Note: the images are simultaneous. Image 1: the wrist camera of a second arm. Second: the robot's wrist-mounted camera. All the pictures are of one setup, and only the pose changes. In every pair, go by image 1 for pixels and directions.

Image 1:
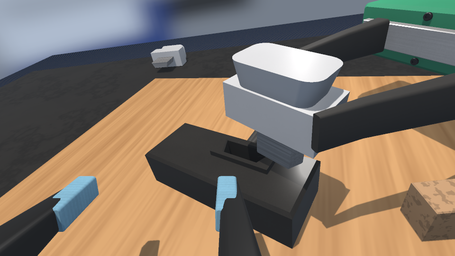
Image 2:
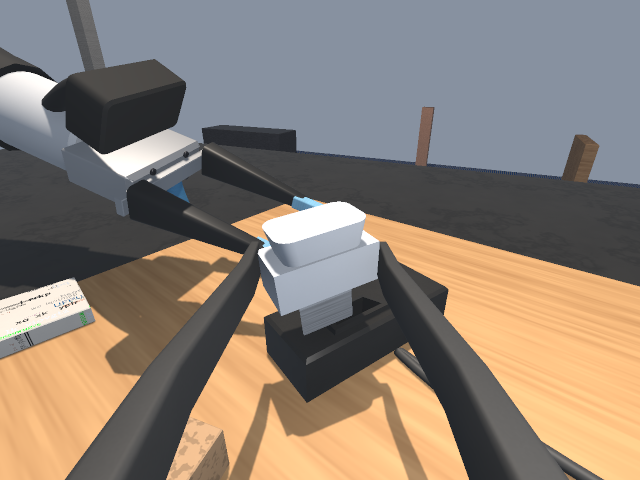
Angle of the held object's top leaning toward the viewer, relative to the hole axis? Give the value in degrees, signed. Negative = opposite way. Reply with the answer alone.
+3.6
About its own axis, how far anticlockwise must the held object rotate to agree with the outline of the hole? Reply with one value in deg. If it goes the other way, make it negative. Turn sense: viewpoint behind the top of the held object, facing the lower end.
+9.4

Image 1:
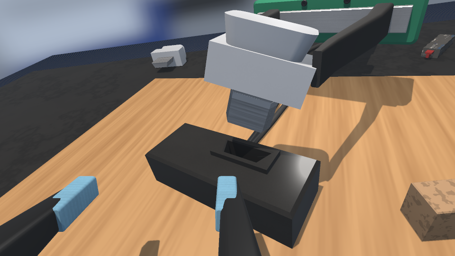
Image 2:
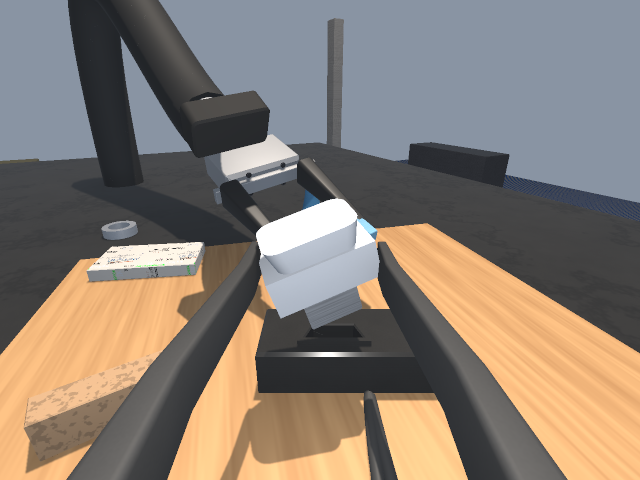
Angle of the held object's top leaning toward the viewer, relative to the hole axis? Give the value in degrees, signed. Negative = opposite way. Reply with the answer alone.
-1.3
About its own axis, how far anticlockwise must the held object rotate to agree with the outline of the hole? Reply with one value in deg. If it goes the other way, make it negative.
-16.3

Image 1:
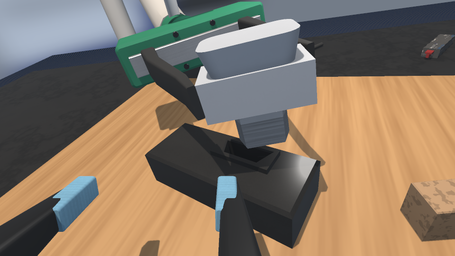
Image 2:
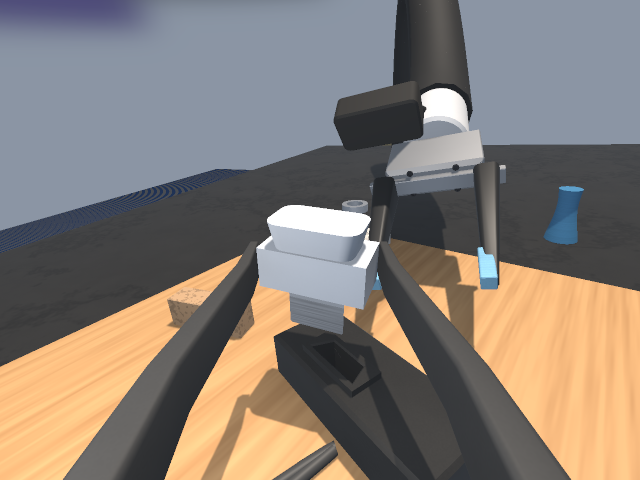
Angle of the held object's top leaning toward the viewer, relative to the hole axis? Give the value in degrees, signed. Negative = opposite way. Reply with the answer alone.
-1.7
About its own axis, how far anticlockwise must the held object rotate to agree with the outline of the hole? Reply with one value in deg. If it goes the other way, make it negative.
-33.6

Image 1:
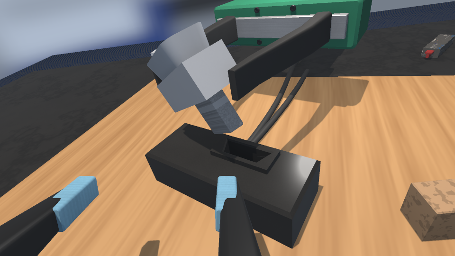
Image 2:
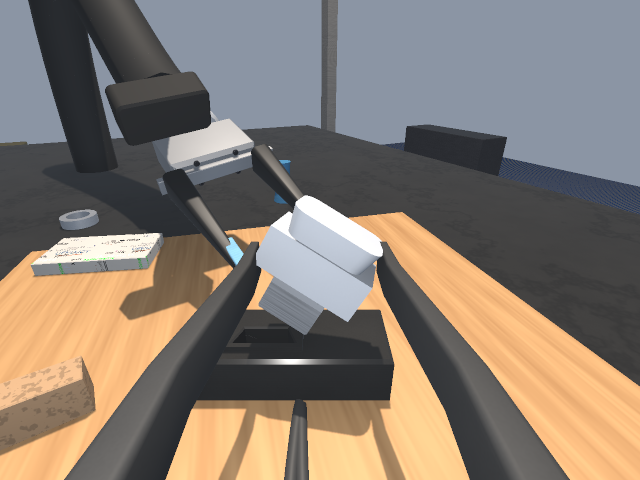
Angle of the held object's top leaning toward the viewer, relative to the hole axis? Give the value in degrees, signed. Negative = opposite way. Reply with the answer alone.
-18.5
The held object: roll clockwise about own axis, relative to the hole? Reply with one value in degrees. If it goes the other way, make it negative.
+14.4

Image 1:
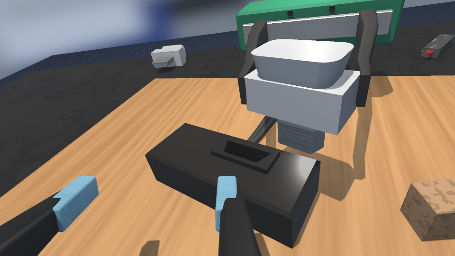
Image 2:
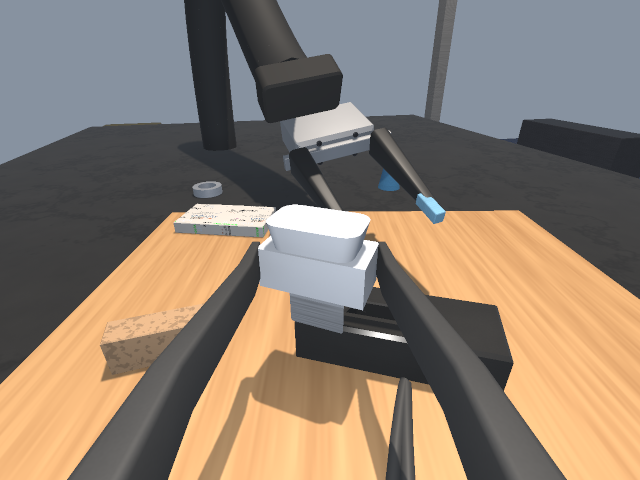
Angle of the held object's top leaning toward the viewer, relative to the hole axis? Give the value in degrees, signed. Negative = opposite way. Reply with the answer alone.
0.0
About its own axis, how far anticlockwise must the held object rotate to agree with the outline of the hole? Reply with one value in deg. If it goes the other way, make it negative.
+6.1
